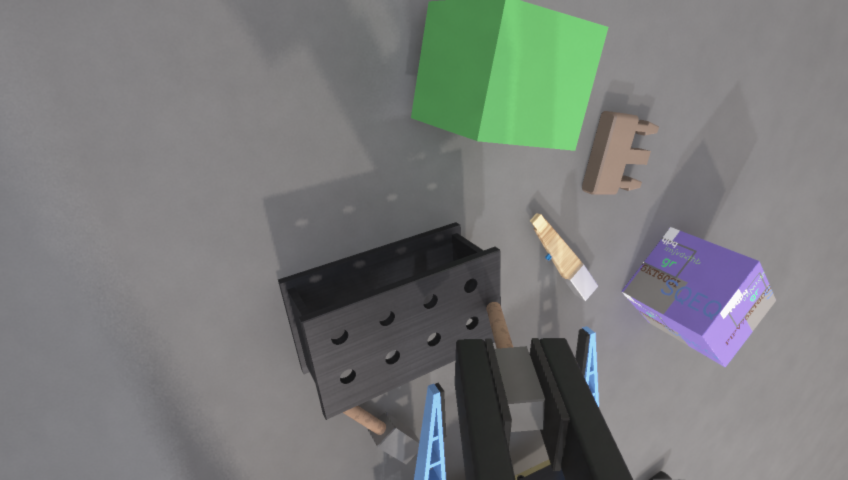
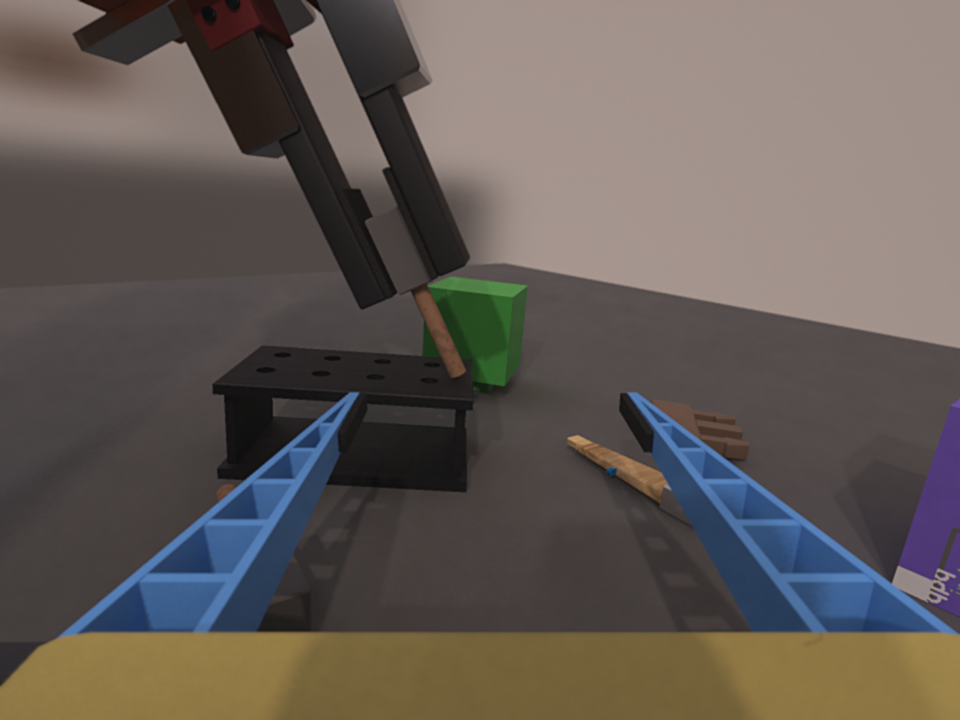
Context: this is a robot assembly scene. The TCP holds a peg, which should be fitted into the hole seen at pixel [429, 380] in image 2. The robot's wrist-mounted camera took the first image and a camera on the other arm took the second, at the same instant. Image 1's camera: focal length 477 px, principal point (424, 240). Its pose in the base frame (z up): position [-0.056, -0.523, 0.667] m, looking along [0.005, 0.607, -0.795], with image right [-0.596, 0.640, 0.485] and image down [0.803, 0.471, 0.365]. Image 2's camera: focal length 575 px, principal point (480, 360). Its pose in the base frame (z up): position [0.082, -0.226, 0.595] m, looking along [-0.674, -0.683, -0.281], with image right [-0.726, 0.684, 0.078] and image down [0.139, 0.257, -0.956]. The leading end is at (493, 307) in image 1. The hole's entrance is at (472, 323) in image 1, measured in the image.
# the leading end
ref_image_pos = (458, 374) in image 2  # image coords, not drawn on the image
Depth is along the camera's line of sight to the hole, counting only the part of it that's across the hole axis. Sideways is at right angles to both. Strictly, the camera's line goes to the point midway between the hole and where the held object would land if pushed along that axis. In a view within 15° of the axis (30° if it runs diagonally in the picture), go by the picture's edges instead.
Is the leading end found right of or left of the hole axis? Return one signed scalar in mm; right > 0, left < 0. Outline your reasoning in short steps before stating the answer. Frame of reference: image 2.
Leading end at (458, 374), hole at (429, 380)
Gap along the axis ≈ 1.3 mm
Pushed straight in, it lands at (458, 378)
Its miss has a component of 28.7 px right
Scale that way ≈ 2.85 px/mm
Offset = 28.7 / 2.85 = 10.1 mm
Final answer: 10.1

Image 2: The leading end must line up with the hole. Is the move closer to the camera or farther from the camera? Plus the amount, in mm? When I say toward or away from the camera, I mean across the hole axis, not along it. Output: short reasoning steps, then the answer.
Image 2: leading end at (458, 374), hole at (429, 380)
Image 1: leading end at (493, 307), hole at (472, 323)
Let g be the gap along the axis, d the offset away from image 2's camera, and s the offset to the right in image 2
s ≈ 10.1 mm
In image 2 it looks 2.6 mm out along the axis: 0.95 g + 0.32 d - 0.01 s = 2.6
In image 1 it looks 2.4 mm out along the axis: 0.74 g - 0.55 d + 0.38 s = 2.4
Solving: g = 1.4 mm, d = 4.4 mm
Final answer: 4.4 mm closer

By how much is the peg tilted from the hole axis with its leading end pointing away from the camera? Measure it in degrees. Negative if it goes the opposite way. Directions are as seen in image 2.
-2

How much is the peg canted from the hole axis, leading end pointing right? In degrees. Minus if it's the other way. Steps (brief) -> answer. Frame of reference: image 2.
Leading end at (458, 374)
50 mm back along its center line: (398, 242)
If it were straight, that would be at (468, 231)
The difference has a component of 69.8 px left
At about 3.02 px/mm, that's 69.8 / 3.02 = 23.1 mm
Its back end leans asin(23.1 / 50) = 28° that way, so its leading end points right
Final answer: 28
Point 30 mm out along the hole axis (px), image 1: (518, 364)
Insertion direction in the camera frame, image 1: [-0.48, -0.36, 0.79]
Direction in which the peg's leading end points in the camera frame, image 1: [-0.02, -0.43, 0.90]
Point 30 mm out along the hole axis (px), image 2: (434, 295)
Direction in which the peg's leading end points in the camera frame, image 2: [0.39, 0.89, 0.24]
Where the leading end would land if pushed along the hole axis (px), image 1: (491, 306)

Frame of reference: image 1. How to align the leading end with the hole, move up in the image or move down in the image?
Down

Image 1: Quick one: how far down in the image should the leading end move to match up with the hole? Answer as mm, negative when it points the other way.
10.7
